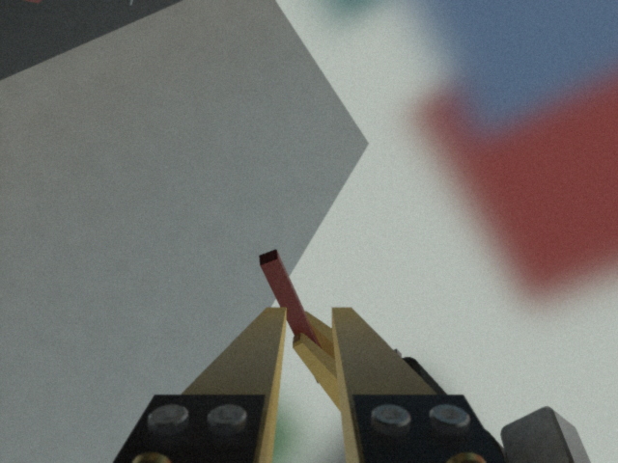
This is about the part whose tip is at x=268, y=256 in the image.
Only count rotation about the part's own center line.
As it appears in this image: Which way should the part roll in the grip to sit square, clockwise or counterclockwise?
clockwise
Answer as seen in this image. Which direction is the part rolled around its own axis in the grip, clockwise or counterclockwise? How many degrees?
counterclockwise, 13.2 deg
